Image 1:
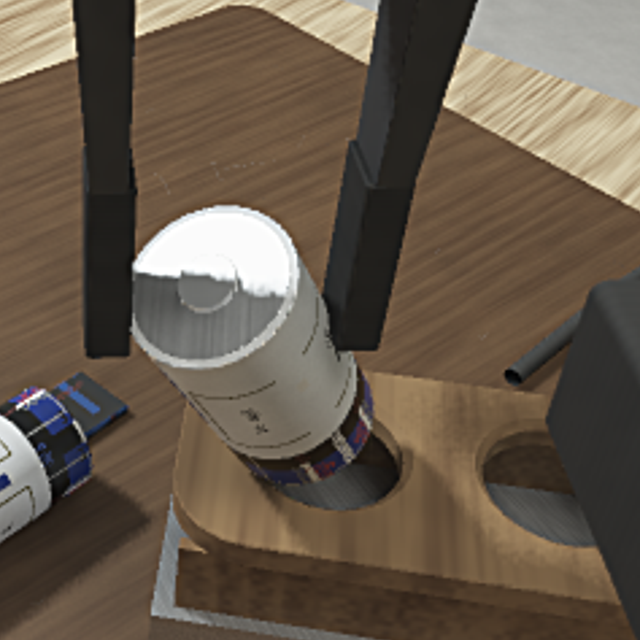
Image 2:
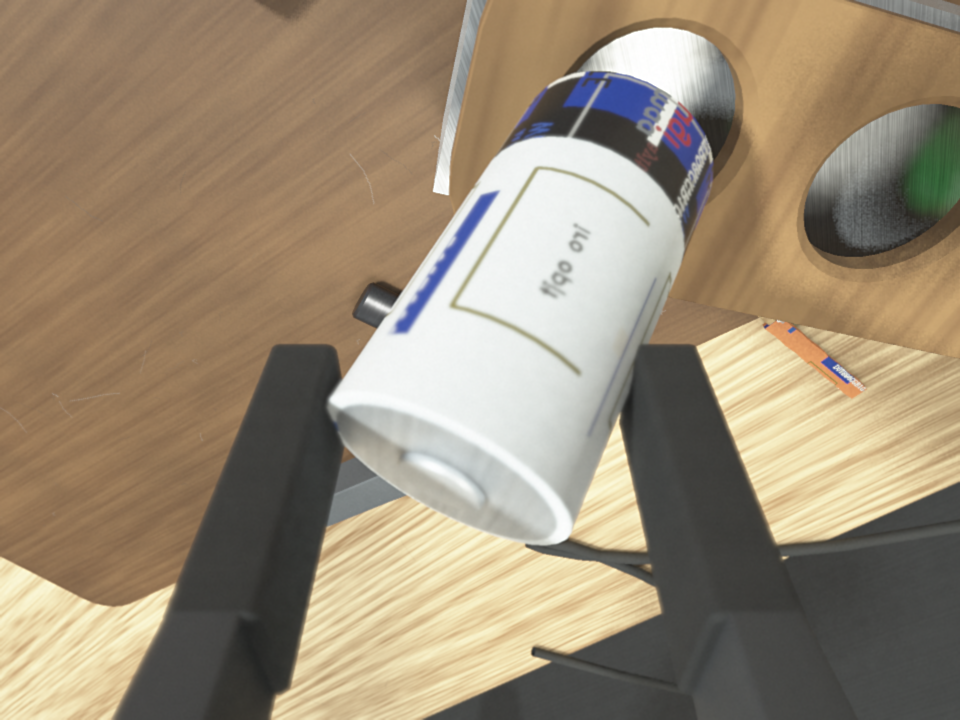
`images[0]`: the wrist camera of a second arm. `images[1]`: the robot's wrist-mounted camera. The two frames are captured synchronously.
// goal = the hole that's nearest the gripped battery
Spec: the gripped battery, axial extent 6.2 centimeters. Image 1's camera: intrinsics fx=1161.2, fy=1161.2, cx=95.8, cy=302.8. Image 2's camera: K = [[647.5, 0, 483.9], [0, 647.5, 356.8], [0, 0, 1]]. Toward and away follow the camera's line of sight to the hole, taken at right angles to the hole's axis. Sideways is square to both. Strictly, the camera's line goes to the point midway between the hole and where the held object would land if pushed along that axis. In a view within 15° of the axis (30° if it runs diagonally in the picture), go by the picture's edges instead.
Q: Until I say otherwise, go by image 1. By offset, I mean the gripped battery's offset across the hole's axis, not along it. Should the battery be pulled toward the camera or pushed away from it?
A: pushed
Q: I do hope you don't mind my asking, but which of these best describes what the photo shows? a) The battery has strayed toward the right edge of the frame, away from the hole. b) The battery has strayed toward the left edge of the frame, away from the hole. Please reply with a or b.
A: b
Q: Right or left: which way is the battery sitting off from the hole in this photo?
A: left
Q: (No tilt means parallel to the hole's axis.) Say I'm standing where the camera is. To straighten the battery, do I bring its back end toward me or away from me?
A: Away
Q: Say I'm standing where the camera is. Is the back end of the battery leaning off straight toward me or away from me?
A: Toward
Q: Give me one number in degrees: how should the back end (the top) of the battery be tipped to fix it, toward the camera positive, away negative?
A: -25.9°
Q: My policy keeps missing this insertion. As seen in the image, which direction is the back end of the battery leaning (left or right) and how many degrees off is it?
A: Left, 18.2 degrees
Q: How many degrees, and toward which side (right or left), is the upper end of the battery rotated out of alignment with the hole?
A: 18.2° to the left
